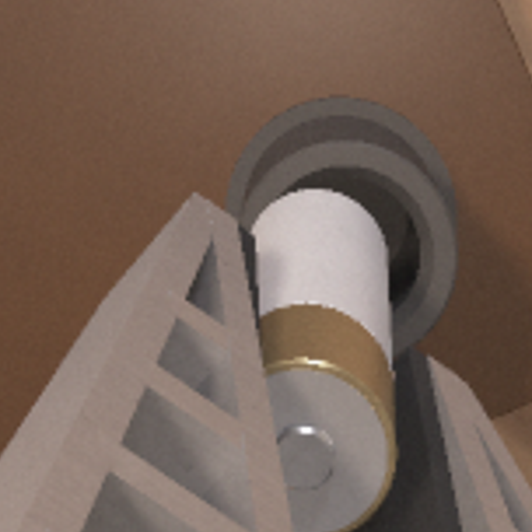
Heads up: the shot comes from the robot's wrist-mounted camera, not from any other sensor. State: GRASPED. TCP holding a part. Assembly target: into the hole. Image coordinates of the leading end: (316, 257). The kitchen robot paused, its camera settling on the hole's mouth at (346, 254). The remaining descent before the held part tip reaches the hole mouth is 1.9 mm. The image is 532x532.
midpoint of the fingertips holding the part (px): (286, 341)
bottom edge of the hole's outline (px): (346, 331)
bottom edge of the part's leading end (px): (316, 327)
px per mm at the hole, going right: 9.8
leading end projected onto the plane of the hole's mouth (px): (316, 254)

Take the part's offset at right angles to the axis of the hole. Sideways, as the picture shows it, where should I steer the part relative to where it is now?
Further right

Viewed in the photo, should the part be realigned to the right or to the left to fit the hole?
Right

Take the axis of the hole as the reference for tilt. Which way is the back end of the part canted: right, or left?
It's canted left.

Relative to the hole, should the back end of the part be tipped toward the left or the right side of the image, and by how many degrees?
Toward the right side, 2 degrees

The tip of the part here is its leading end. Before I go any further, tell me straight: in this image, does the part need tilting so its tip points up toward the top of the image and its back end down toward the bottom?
No
